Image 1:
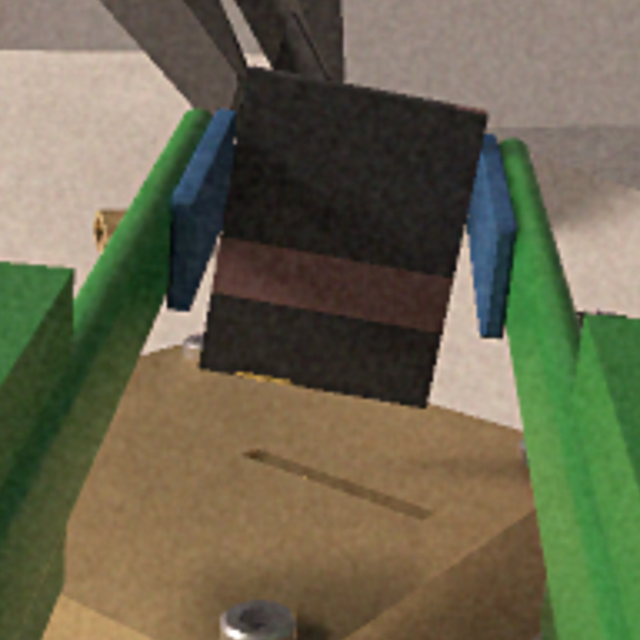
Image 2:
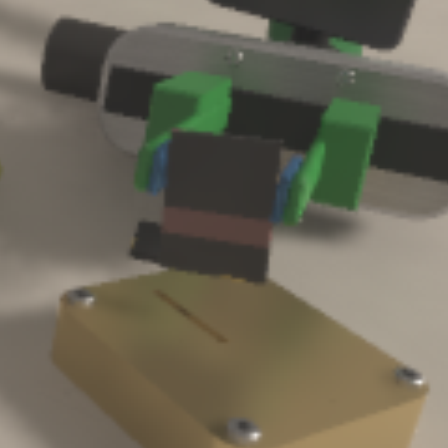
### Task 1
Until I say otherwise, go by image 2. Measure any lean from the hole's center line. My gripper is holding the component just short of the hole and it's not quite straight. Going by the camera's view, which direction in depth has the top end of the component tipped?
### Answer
Away from the camera
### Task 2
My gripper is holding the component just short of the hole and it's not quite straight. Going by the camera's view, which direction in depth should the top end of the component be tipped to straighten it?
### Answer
Toward the camera
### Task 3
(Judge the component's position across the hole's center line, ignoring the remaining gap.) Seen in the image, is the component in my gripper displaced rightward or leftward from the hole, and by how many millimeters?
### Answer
Rightward, 2.9 mm
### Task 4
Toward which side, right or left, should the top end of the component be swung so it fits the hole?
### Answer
right
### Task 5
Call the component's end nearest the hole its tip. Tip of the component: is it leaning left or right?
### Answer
Right.
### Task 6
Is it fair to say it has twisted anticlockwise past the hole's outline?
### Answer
Yes
